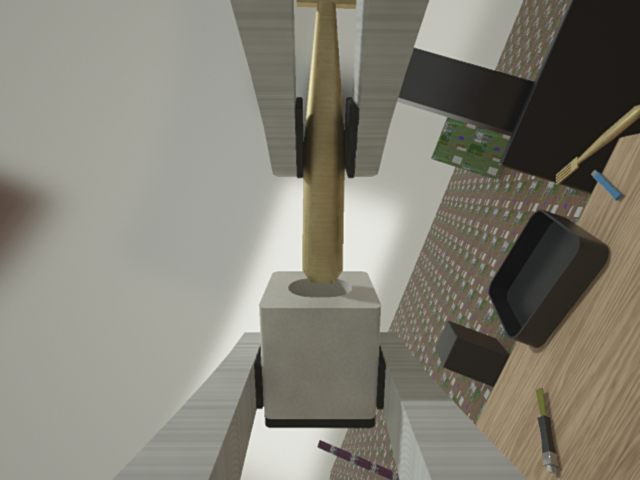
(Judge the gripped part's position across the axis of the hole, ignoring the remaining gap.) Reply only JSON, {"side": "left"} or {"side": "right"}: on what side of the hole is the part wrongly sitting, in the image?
{"side": "right"}
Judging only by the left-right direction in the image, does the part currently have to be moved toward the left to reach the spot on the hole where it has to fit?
Yes
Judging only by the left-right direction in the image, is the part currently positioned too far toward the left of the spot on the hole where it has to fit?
No
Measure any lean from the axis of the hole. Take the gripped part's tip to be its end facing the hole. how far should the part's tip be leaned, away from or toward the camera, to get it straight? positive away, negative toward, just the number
+13°
